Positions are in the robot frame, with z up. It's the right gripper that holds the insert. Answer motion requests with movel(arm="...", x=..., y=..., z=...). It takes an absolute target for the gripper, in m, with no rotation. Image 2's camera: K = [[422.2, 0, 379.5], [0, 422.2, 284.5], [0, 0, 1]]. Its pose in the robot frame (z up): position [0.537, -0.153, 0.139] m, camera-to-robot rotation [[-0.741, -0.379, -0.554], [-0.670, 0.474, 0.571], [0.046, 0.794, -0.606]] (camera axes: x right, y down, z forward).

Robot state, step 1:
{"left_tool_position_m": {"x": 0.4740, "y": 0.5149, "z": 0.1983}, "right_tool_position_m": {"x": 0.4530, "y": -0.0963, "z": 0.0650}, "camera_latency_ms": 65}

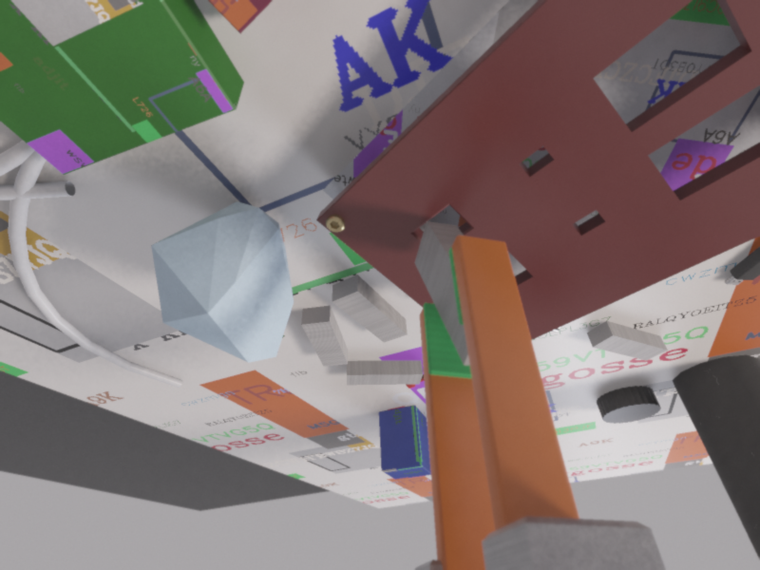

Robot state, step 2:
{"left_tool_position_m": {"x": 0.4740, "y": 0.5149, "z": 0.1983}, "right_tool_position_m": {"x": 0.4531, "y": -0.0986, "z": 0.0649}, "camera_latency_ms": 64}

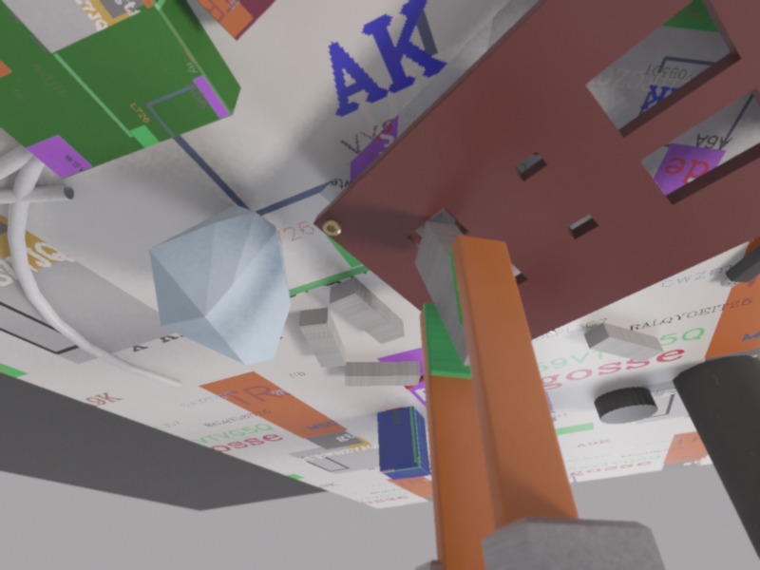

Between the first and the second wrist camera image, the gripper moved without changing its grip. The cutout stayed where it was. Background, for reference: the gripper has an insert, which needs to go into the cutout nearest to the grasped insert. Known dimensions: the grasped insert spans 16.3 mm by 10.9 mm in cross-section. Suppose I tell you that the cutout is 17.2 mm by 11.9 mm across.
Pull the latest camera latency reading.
64 ms
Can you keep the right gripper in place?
movel(arm="right", x=0.4531, y=-0.0986, z=0.0649)
